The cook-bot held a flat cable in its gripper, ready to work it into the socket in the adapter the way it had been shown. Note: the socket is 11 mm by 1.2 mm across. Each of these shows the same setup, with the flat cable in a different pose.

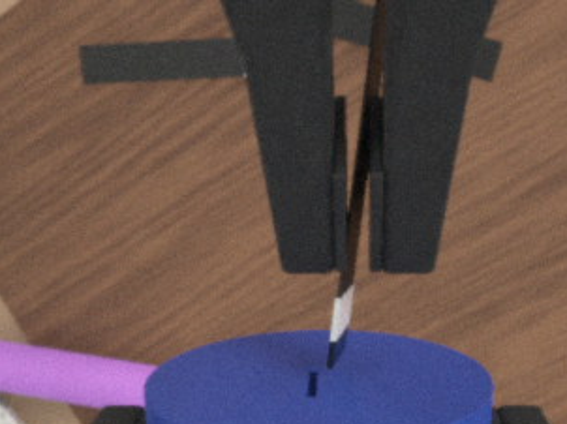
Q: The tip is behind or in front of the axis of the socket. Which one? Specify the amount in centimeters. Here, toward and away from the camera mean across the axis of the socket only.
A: Behind, 0.4 cm
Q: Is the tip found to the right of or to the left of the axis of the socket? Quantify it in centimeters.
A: Right, 0.3 cm
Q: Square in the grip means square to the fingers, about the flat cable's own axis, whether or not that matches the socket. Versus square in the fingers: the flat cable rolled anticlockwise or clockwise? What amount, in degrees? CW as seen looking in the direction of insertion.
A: Clockwise, 10°

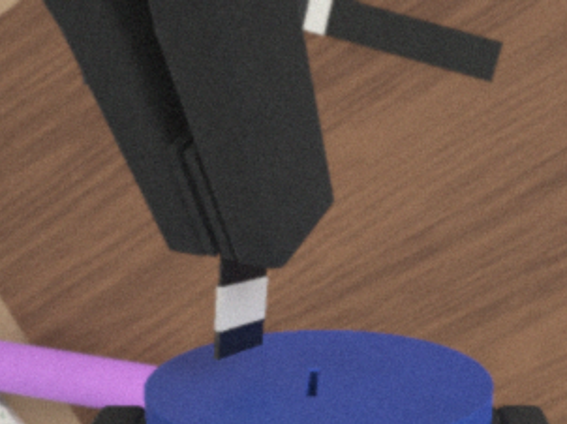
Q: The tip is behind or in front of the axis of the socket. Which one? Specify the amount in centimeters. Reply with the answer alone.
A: Behind, 0.3 cm
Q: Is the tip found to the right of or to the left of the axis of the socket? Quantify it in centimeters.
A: Left, 1.0 cm
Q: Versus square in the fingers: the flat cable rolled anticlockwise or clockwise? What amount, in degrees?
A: 0°

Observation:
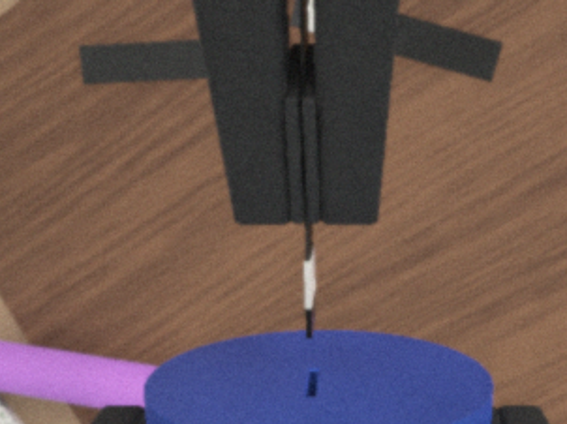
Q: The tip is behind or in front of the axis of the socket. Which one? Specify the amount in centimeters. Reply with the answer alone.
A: 0.0 cm
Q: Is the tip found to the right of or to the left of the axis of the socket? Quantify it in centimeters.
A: 0.0 cm
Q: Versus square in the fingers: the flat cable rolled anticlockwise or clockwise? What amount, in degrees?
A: 0°

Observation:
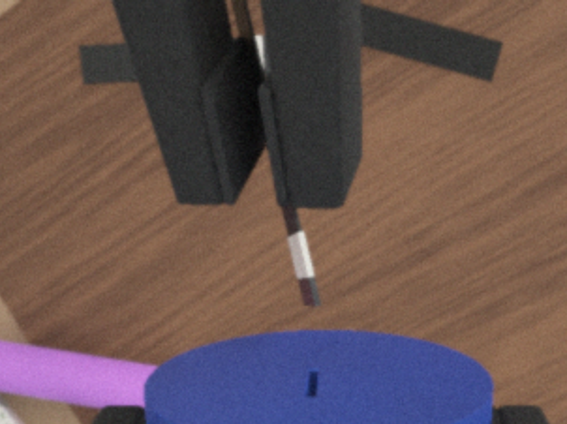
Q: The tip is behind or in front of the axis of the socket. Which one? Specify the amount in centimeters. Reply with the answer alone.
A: Behind, 0.5 cm
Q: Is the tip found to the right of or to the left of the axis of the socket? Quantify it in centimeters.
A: 0.0 cm
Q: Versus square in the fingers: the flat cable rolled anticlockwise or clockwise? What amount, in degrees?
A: Anticlockwise, 25°

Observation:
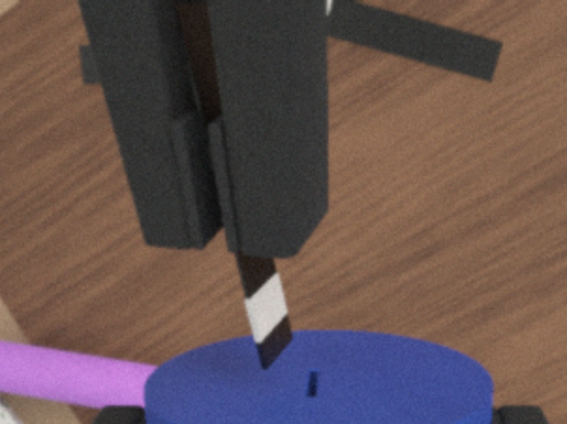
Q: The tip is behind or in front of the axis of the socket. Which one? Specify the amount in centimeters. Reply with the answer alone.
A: Behind, 0.1 cm
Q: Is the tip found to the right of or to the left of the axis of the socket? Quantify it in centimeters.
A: Left, 0.5 cm
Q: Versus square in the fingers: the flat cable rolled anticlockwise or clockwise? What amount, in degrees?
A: Anticlockwise, 1°

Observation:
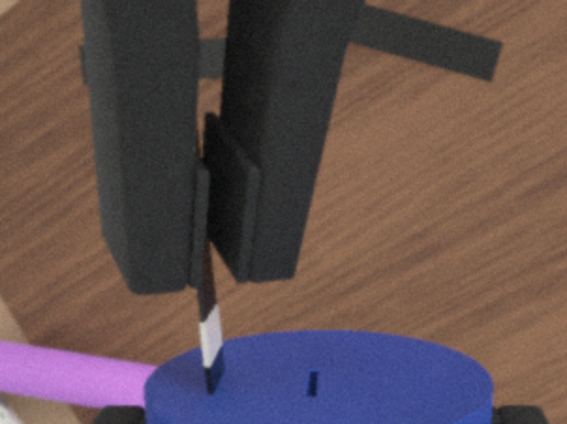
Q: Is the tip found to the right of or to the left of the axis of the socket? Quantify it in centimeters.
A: Left, 1.3 cm
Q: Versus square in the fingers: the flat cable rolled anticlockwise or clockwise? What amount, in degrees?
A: Clockwise, 29°

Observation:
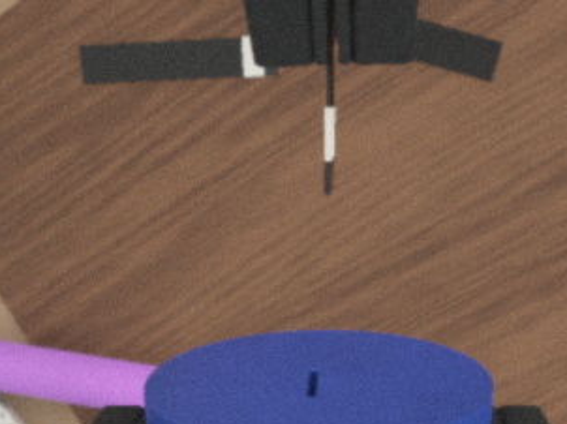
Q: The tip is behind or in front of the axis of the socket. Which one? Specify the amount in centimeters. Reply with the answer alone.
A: 0.0 cm
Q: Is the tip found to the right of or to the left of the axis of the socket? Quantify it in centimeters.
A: Right, 0.3 cm

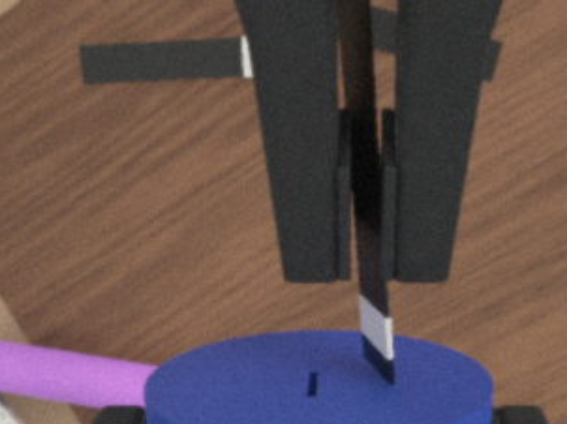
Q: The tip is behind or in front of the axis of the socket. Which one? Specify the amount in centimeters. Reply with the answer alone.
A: Behind, 0.3 cm
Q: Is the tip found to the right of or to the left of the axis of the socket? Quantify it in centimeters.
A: Right, 0.9 cm
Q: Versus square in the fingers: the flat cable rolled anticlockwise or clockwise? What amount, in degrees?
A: Anticlockwise, 19°
